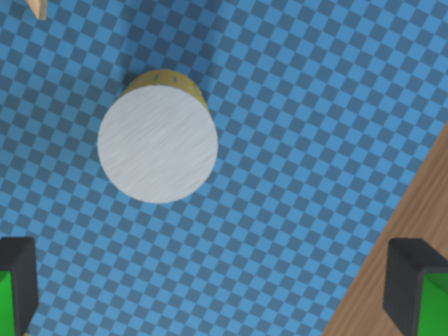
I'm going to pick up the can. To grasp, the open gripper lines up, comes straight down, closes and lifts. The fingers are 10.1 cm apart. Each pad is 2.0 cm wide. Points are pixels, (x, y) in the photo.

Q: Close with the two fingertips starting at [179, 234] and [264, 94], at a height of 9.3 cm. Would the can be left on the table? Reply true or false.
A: true
